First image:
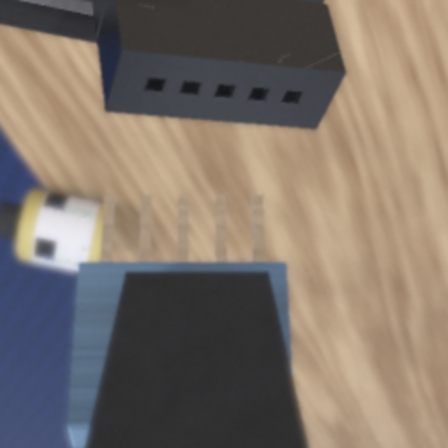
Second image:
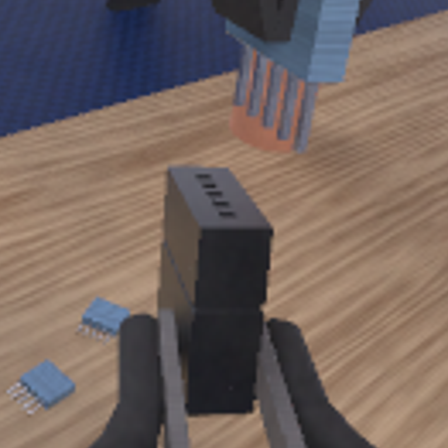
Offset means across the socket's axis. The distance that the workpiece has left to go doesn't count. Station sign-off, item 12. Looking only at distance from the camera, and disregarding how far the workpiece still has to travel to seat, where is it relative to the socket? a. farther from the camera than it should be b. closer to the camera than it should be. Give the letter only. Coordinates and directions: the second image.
b
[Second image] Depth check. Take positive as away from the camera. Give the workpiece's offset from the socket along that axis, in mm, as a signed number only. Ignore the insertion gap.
-3
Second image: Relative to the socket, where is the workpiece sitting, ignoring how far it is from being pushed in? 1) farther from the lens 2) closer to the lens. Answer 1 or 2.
2
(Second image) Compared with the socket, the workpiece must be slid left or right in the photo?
Left
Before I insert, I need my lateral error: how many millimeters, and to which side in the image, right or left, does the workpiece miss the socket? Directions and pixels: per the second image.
5 mm, right
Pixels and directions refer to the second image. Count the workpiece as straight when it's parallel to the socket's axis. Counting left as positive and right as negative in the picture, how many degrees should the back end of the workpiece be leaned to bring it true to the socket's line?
4°
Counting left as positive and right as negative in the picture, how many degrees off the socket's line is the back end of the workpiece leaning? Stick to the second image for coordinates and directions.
-4°
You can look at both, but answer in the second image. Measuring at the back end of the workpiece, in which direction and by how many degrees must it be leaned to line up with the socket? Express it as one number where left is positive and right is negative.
+4°
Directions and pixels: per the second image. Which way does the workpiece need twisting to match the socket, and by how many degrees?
Clockwise, 15°
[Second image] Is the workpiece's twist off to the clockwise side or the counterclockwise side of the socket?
counterclockwise
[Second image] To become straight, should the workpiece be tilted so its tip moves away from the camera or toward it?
It should be tilted so its tip moves toward the camera.
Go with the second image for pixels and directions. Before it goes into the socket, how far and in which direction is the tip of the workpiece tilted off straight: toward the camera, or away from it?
6° away from the camera
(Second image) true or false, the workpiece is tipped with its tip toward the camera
false
